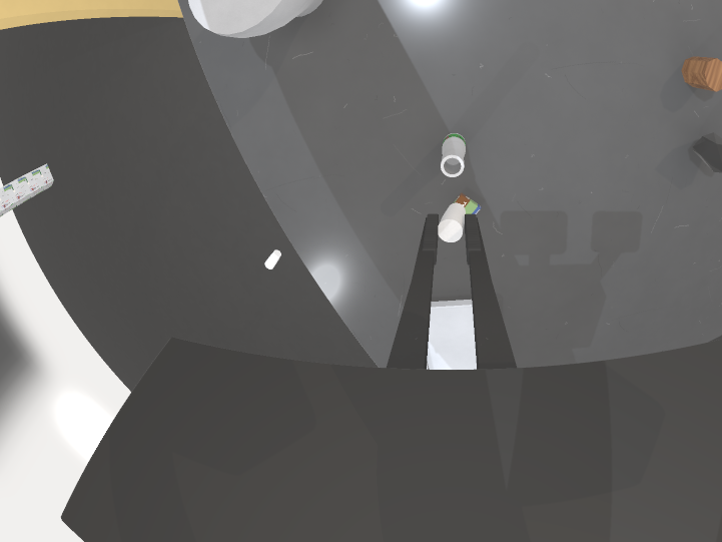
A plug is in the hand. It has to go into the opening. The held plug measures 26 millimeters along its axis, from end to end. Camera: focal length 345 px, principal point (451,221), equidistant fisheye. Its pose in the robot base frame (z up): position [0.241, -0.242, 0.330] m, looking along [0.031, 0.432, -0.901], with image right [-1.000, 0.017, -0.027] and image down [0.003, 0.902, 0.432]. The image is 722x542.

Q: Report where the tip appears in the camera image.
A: (456,211)
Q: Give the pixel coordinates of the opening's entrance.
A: (452,166)
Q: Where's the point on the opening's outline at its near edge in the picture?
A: (452,158)
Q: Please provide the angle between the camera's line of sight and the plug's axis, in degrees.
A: 24
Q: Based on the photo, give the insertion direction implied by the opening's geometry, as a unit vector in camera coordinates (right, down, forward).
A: [0.03, -0.43, 0.90]
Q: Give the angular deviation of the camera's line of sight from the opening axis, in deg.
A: 17
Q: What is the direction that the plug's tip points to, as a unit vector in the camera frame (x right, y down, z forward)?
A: [0.14, -0.41, 0.90]
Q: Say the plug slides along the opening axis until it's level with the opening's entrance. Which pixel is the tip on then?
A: (457,172)
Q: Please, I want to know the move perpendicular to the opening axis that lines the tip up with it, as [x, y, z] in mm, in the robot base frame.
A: [4.1, -4.9, 0.0]
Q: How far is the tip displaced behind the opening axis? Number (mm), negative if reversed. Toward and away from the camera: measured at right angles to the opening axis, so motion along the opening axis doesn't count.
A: +5
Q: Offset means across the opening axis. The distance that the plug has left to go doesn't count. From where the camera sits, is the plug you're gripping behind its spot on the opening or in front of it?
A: Behind
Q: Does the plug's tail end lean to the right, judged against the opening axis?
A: No
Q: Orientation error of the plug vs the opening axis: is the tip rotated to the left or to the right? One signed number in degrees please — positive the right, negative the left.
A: +7
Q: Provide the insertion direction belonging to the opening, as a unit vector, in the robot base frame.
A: [0.00, 0.00, -1.00]
